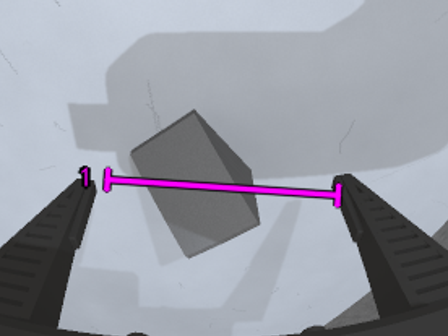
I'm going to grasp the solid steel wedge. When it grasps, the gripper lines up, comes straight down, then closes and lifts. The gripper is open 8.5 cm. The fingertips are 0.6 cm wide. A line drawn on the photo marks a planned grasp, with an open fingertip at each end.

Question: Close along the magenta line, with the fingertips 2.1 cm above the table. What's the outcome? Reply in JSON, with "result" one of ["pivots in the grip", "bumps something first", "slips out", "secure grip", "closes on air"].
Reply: {"result": "slips out"}
